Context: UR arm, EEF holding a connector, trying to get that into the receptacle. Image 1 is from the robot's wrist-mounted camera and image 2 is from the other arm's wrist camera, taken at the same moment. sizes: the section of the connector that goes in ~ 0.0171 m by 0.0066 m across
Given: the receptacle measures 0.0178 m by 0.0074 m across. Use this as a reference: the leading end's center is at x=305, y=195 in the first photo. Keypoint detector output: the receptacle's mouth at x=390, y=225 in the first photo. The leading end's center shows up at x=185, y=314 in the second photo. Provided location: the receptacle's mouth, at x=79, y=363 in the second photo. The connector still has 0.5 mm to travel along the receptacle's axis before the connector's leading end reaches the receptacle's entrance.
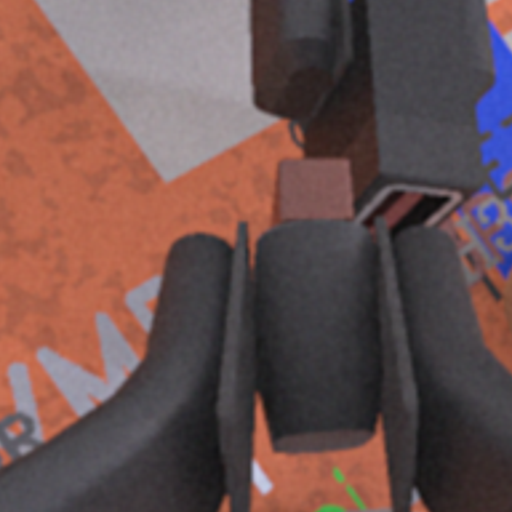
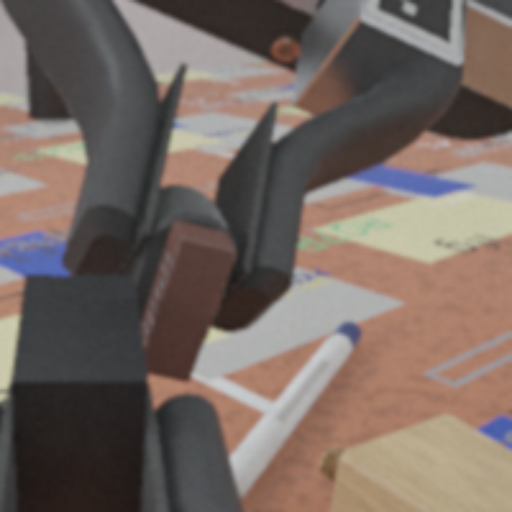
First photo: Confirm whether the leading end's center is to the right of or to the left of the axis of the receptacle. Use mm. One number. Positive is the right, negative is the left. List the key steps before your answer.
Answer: Leading end at x=305, y=195, receptacle at x=390, y=225
Gap along the axis ≈ 0.5 mm
Pushed straight in, it lands at x=305, y=190
Its miss has a component of 81.7 px to the left
Scale that way ≈ 9.31 px/mm
Offset = 81.7 / 9.31 = 8.8 mm
So: -8.8
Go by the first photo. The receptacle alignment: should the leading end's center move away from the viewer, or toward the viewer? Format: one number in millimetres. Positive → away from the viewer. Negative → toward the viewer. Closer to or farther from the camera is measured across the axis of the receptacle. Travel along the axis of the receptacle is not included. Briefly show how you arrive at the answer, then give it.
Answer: The first photo: leading end at x=305, y=195, receptacle at x=390, y=225
The second photo: leading end at x=185, y=314, receptacle at x=79, y=363
Let g be the gap along the axis, d the offset away from the first photo's camera, and s the offset to the right in the first photo
s ≈ -8.8 mm
In the first photo it looks -3.8 mm out along the axis: 0.92 g + 0.4 d + 0.02 s = -3.8
In the second photo it looks 5.7 mm out along the axis: 0.48 g - 0.81 d + 0.35 s = 5.7
Solving: g = 0.6 mm, d = -10.5 mm
So: 10.5
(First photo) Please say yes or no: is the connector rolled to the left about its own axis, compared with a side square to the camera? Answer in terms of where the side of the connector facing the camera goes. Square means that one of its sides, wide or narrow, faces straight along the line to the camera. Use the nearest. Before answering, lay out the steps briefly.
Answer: Across its leading end, its midline runs from x=273, y=195 to x=338, y=194
Square to the camera, that would run from x=273, y=197 to x=338, y=193
So it's rolled about 6° to the right
So: No
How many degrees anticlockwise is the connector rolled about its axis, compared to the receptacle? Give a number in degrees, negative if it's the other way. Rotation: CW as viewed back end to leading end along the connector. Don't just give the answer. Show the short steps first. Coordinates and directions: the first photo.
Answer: Across its leading end, its midline runs from x=273, y=195 to x=338, y=194
Matched to the receptacle, that would run from x=274, y=192 to x=336, y=197
So it's rolled about 14° anticlockwise
So: 14
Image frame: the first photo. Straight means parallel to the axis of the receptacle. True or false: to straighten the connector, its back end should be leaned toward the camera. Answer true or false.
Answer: true
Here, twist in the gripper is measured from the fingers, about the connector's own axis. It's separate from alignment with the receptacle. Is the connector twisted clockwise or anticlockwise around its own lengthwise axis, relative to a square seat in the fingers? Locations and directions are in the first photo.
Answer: Clockwise
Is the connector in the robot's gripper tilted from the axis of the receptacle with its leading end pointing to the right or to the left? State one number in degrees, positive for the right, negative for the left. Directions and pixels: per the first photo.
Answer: -1
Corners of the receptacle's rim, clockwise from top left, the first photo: x=392, y=187, x=456, y=195, x=387, y=257, x=331, y=251
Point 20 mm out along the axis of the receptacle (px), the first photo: x=403, y=399
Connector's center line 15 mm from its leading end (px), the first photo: x=315, y=338
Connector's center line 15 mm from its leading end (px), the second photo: x=169, y=268
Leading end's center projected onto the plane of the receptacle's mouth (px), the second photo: x=186, y=316
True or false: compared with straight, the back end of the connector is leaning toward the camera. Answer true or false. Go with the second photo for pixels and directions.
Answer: false
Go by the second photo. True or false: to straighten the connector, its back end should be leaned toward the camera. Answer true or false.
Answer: true
